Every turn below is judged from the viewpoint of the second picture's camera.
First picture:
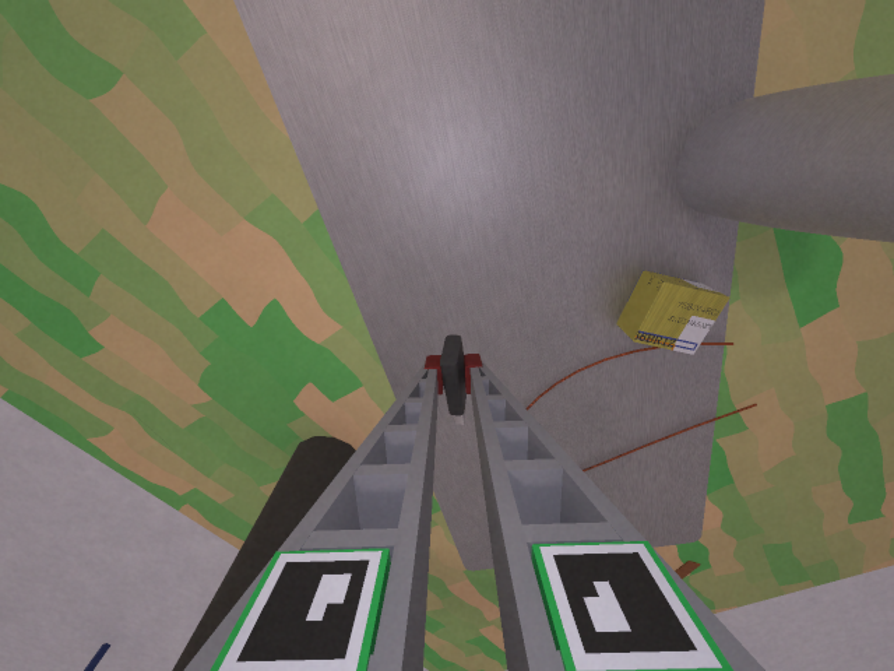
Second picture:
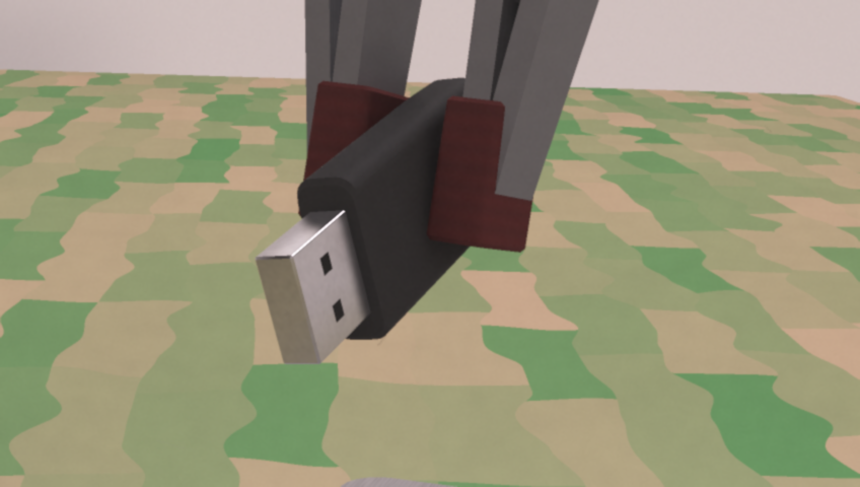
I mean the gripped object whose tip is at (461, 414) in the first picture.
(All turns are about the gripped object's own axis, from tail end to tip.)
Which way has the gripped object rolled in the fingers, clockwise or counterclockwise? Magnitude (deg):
Counterclockwise, 10°
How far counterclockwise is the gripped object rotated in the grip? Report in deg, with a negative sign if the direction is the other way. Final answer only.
10
